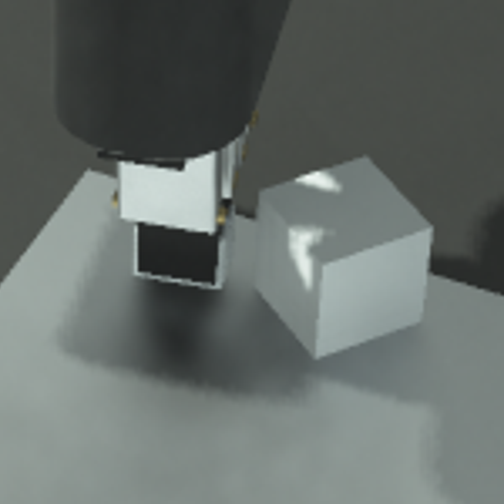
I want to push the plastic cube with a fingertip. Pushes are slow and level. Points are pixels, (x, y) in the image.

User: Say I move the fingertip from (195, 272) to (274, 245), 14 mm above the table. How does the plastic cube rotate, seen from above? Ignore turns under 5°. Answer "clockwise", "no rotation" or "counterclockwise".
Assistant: clockwise
